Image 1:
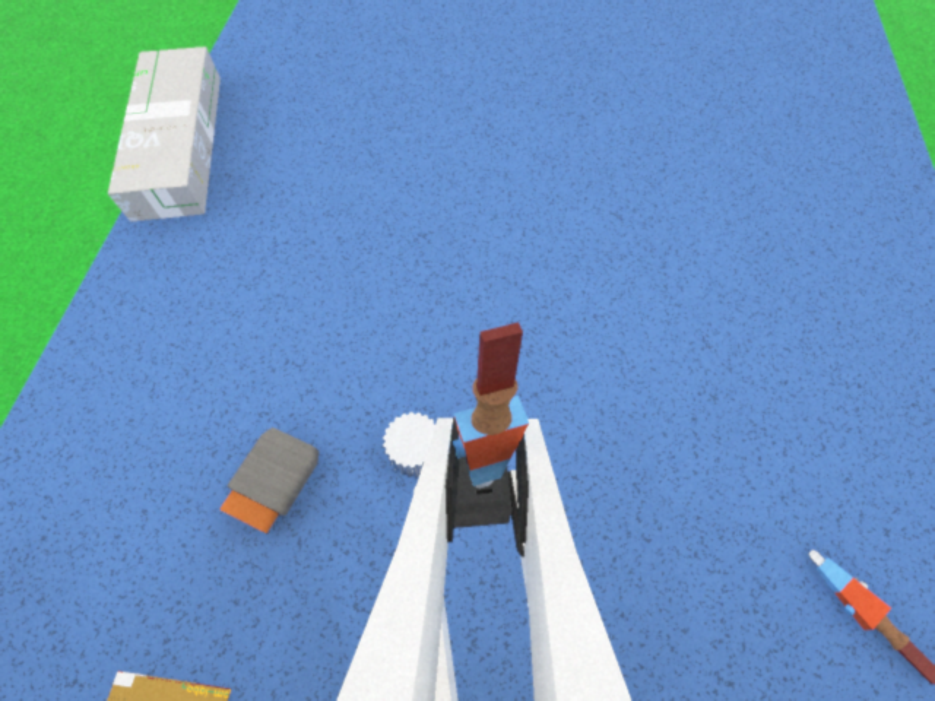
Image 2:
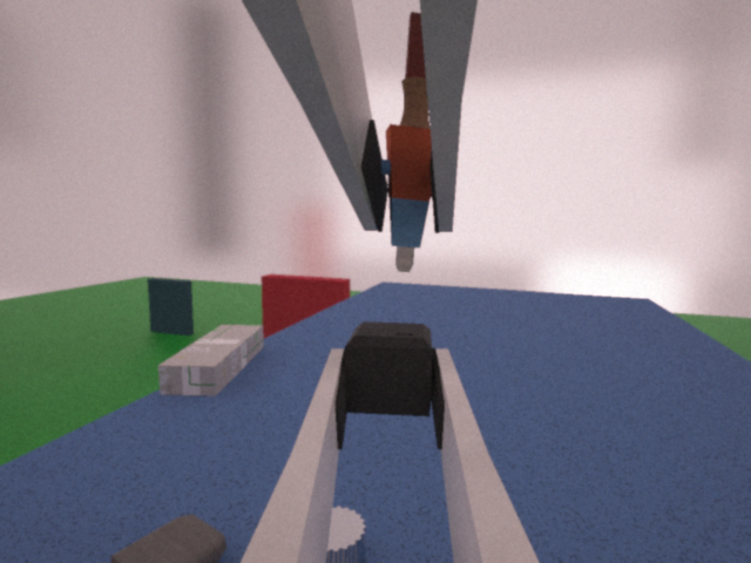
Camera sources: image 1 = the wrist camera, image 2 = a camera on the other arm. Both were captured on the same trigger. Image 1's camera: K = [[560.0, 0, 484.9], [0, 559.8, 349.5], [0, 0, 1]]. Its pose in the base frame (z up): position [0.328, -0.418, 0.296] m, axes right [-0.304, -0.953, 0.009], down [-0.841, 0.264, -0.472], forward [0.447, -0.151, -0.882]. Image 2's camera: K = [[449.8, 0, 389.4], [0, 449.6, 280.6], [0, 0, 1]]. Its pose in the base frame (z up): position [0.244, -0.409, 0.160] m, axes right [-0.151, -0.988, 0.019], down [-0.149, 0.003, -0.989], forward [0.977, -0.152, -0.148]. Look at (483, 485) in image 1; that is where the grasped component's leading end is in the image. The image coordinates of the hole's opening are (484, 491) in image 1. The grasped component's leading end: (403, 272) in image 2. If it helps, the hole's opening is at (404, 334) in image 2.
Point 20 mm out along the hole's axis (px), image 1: (484, 472)
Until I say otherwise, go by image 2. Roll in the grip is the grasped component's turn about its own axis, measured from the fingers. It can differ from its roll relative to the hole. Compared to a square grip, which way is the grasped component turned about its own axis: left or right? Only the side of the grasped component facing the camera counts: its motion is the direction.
Right
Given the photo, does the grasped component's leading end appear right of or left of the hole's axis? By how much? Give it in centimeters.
Left, 0.06 cm
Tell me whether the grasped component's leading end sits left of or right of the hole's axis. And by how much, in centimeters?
Left, 0.06 cm
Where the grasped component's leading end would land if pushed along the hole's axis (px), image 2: (402, 337)
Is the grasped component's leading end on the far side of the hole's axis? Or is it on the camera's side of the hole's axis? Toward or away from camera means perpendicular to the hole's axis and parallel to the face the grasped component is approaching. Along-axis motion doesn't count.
Camera's side
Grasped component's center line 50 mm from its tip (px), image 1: (494, 390)
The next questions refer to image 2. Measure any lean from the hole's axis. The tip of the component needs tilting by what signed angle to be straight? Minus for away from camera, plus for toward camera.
-6.1°
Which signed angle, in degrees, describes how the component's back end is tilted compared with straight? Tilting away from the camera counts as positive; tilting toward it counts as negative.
+6.1°
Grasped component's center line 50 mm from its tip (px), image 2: (417, 87)
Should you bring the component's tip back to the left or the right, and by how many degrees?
The right, 2.9°
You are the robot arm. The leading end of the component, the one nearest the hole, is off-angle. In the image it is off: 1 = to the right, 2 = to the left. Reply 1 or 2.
2
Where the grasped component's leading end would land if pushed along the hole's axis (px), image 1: (483, 502)
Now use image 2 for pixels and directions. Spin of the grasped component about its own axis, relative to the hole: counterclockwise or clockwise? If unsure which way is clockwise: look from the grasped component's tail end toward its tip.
Counterclockwise
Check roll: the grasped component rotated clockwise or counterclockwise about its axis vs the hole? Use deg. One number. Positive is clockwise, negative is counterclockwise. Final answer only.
-13.7
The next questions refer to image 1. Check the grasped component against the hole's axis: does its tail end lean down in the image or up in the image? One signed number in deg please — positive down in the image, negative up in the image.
-6.4
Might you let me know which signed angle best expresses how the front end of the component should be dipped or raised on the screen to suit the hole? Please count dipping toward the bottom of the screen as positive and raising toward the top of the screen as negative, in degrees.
-6.4°
